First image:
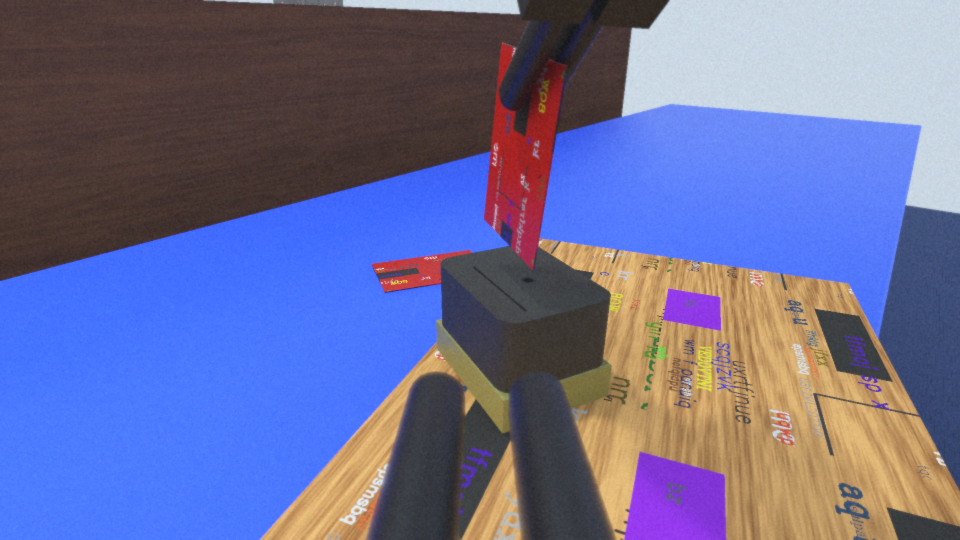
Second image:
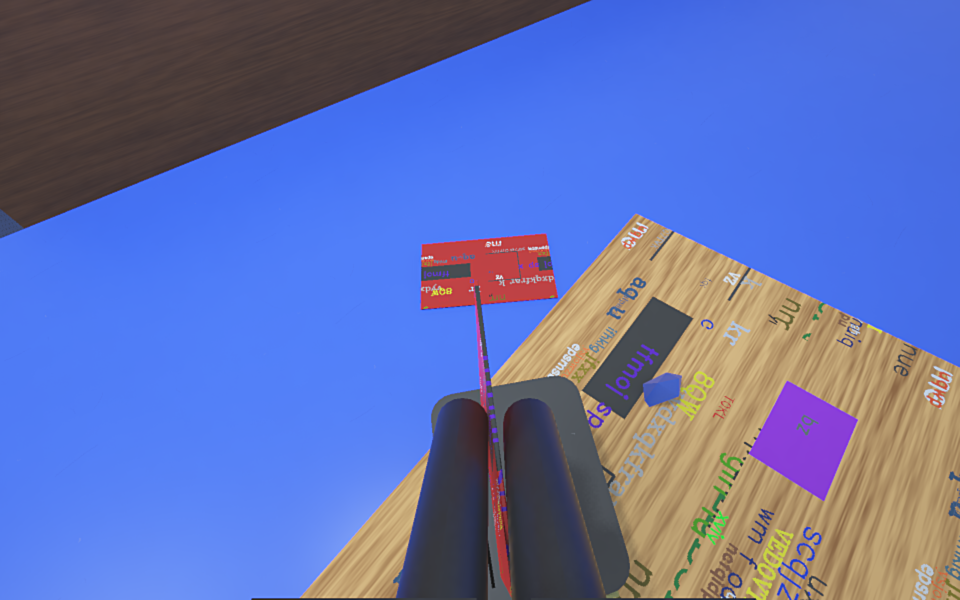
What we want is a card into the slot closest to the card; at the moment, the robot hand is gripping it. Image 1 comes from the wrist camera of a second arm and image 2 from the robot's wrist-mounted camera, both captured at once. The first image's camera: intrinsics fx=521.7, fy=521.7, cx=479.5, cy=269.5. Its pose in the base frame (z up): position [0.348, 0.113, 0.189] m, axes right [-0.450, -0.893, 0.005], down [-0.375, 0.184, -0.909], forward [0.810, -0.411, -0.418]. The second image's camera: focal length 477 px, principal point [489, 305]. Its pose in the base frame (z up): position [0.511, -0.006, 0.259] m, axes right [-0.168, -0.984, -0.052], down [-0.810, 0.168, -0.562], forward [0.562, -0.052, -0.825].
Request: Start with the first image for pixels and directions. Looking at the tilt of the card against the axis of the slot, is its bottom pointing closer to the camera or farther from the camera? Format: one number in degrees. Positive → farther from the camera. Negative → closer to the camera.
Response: +5
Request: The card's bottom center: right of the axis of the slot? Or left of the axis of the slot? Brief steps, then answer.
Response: Bottom at [506, 242], slot at [497, 287]
Gap along the axis ≈ 22.5 mm
Pushed straight in, it lands at [505, 284]
Its miss has a component of 8.0 px right
Scale that way ≈ 2.0 px/mm
Offset = 8.0 / 2.0 = 4.0 mm
Answer: right
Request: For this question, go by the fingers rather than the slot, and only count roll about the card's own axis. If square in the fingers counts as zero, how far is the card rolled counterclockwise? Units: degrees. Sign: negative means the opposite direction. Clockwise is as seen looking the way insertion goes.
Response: +7
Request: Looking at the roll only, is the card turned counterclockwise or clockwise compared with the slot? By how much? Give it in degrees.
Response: 3° clockwise
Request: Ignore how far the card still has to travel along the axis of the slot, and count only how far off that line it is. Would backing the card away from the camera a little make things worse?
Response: Yes
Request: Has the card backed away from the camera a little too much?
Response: Yes
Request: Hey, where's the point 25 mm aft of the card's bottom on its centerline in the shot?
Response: [513, 194]
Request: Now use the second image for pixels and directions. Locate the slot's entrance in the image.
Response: [480, 503]
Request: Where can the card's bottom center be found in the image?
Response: [491, 482]
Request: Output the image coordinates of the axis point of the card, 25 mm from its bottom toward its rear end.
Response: [491, 471]
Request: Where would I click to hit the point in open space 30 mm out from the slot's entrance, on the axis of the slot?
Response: [474, 482]
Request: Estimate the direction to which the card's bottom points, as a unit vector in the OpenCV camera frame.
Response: [0.00, 0.46, 0.89]
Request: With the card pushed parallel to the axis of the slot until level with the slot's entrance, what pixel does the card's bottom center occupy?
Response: [494, 498]
